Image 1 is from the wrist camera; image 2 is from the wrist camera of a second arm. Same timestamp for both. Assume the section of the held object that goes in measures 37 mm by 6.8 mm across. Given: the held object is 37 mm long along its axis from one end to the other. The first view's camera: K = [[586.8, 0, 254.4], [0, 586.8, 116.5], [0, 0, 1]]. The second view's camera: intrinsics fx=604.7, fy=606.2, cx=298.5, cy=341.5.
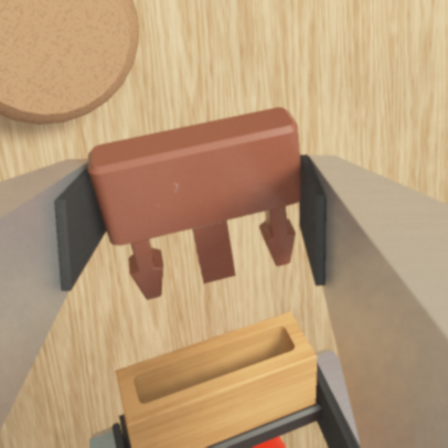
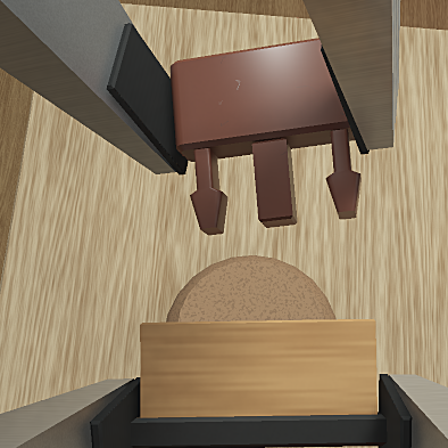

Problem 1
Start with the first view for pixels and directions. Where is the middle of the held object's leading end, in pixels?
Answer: (217, 270)
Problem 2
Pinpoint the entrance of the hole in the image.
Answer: (216, 362)
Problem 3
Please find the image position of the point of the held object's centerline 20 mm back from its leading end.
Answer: (205, 202)
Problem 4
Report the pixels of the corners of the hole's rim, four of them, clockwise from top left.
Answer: (132, 376), (283, 324), (297, 349), (139, 405)
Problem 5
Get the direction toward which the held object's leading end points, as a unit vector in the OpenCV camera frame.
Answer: [0.09, 0.85, 0.51]
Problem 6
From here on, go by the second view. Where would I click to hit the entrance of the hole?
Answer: (260, 323)
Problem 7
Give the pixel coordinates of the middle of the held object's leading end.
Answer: (278, 223)
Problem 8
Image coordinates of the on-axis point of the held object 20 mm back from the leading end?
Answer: (270, 132)
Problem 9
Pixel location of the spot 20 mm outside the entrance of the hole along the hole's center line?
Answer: (259, 225)
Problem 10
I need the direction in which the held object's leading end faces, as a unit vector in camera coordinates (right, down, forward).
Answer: [0.09, 1.00, -0.04]
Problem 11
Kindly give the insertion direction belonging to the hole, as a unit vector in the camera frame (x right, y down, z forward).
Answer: [0.02, 1.00, -0.03]
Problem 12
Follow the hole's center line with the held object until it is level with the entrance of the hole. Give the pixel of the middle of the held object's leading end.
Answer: (280, 324)
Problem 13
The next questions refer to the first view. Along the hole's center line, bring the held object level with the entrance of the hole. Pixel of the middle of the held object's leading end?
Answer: (222, 335)
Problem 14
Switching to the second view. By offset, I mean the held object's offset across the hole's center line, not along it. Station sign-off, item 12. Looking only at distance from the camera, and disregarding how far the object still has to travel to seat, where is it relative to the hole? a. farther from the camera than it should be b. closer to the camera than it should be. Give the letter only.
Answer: a
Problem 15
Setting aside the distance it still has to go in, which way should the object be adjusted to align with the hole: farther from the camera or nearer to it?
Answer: Nearer
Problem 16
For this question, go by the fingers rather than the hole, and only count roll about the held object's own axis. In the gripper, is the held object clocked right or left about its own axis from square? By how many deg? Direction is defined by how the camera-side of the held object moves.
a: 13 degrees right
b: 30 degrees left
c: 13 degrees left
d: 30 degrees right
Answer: a
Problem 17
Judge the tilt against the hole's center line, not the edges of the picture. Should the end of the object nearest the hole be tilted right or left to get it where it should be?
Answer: left
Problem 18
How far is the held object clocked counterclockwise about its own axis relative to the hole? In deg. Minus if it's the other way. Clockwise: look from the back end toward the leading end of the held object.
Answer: -8
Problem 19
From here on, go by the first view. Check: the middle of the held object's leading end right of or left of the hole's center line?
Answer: Right
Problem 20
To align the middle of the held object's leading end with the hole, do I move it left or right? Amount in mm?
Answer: 1.9 mm left
